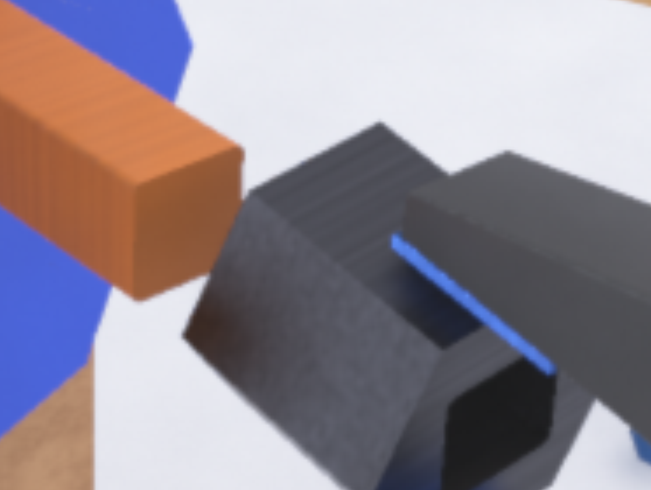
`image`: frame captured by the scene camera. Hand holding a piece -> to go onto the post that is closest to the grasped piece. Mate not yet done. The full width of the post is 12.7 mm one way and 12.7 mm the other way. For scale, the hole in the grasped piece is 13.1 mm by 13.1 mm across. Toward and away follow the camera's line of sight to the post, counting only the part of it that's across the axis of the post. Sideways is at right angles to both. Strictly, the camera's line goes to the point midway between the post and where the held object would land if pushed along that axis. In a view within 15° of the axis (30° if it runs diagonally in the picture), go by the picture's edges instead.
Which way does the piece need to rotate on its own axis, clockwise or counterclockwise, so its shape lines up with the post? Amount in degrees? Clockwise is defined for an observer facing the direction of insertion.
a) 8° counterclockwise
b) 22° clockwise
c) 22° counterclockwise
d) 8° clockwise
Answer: d

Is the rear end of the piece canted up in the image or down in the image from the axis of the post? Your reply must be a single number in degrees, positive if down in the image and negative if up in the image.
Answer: 6

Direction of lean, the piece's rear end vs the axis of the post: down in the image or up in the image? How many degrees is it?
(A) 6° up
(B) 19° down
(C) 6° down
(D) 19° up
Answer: C

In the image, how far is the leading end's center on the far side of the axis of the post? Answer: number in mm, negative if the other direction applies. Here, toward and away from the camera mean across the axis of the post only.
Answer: 3

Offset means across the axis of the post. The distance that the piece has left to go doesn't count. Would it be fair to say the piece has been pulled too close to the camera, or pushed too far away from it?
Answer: pushed

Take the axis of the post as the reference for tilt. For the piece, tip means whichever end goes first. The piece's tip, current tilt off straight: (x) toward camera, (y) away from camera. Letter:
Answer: x

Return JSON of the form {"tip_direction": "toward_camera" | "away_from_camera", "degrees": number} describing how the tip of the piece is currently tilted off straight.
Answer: {"tip_direction": "toward_camera", "degrees": 6}
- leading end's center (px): [310, 262]
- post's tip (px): [189, 224]
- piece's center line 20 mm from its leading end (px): [460, 388]
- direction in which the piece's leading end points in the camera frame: [-0.65, -0.47, 0.60]
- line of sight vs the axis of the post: 48°
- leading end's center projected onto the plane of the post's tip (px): [227, 209]
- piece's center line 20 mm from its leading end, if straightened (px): [463, 362]
